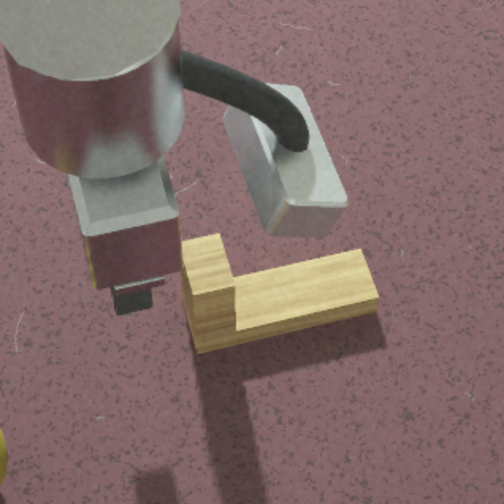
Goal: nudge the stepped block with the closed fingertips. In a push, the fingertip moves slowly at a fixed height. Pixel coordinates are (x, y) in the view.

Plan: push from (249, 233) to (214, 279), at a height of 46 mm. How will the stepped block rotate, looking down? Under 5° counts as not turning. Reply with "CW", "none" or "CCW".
CCW
